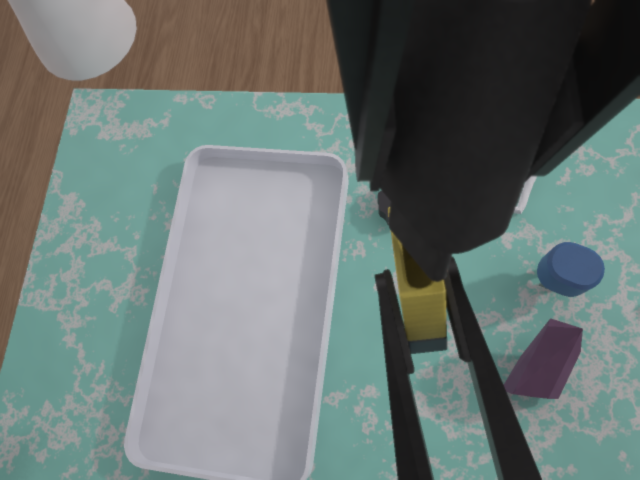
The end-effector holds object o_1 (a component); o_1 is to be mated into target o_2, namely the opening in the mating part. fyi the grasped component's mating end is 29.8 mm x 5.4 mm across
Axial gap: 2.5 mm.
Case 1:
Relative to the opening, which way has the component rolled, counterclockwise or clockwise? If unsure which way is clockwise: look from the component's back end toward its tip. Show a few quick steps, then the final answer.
Across its tip, its midline runs from (409, 253) to (422, 247)
Matched to the opening, that would run from (407, 250) to (423, 250)
So it's rolled about 26° counterclockwise
So: counterclockwise

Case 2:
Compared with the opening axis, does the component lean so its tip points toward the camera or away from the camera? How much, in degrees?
toward, 3°

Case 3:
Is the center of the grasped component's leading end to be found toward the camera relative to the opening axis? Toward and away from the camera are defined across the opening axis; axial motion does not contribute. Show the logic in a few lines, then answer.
Tip at (415, 250), opening at (414, 246)
Gap along the axis ≈ 2.5 mm
Pushed straight in, it lands at (416, 254)
Its miss has a component of 9.0 px toward the camera
Scale that way ≈ 2.4 px/mm
Offset = 9.0 / 2.4 = 3.8 mm
So: yes

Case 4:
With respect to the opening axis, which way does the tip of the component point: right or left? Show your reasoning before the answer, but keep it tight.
Tip at (415, 250)
50 mm back along its center line: (437, 128)
If it were straight, that would be at (403, 137)
The difference has a component of 35.6 px right
At about 3.95 px/mm, that's 35.6 / 3.95 = 9.0 mm
Its back end leans asin(9.0 / 50) = 10° that way, so its tip points left
So: left

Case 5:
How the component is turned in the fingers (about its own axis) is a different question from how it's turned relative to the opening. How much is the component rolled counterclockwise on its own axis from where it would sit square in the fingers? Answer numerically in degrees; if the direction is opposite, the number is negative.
26

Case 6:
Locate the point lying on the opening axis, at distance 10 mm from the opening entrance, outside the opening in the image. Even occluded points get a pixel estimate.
(412, 227)

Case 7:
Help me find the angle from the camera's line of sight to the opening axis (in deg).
36°

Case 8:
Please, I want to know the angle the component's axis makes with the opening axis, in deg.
11°
